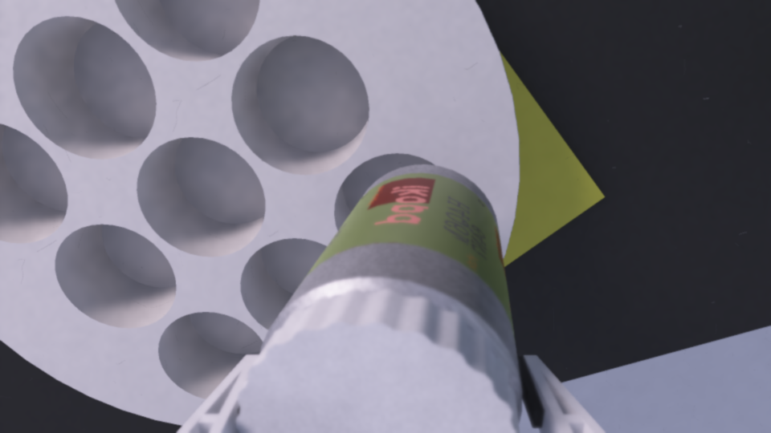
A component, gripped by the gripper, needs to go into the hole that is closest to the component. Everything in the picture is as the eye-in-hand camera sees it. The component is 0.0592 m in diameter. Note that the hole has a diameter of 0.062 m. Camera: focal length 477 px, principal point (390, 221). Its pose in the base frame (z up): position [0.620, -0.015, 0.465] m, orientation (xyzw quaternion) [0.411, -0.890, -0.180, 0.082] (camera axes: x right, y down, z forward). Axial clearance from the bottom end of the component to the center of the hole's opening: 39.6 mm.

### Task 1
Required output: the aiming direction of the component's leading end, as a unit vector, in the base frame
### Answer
[-0.13, -0.10, -0.99]
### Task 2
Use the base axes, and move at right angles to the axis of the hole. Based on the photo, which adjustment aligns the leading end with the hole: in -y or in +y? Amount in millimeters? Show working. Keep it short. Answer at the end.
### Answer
Move right ≈ -11.5 mm, along [-0.57, -0.82, 0.00]
Move away from the camera ≈ 6.4 mm, along [-0.82, 0.57, 0.00]
y: -11.5 × -0.82 + 6.4 × 0.57 = 13.1 mm
So: 13.1 mm +y
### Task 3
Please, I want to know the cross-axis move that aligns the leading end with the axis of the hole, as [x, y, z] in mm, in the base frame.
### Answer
[1.3, 13.1, 0.0]
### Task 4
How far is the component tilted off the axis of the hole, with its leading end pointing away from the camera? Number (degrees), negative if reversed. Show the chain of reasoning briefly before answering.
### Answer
Leading end at (424, 233)
50 mm back along its center line: (409, 293)
If it were straight, that would be at (434, 299)
The difference has a component of 6.9 px toward the camera
At about 2.75 px/mm, that's 6.9 / 2.75 = 2.5 mm
Its back end leans asin(2.5 / 50) = 3° that way, so its leading end points away from the camera
So: +3
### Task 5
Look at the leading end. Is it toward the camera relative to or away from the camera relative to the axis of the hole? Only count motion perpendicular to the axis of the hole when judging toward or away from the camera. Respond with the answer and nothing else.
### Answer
Toward
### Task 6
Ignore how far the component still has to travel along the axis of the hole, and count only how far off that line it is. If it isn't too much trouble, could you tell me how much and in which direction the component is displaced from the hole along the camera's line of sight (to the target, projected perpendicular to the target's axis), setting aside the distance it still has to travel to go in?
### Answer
6.4 mm toward the camera
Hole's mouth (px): (397, 214)
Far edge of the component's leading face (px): (428, 293)
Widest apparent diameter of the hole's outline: 126 px
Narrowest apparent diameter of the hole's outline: 116 px
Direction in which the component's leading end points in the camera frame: [0.16, -0.35, 0.92]
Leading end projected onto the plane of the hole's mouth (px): (419, 200)
